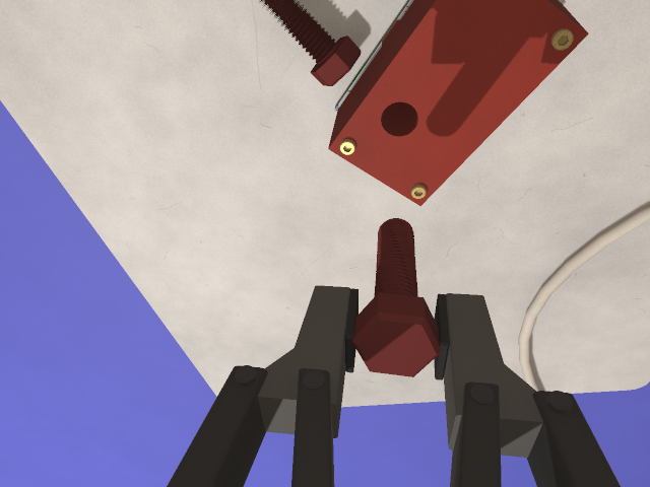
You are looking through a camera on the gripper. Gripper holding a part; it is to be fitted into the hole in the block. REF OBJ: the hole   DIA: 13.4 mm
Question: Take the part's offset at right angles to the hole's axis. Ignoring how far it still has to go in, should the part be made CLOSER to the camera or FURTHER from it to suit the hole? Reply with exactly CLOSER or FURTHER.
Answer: CLOSER
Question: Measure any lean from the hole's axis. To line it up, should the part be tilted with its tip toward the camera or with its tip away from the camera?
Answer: Tilt it 10° with its tip toward the camera.
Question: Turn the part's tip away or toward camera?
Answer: toward
